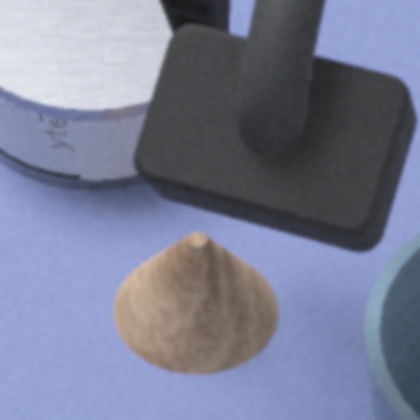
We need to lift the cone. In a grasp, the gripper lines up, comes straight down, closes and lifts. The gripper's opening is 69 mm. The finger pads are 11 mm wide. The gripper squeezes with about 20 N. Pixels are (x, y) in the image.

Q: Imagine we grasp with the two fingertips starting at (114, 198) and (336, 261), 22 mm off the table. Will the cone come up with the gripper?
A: No.
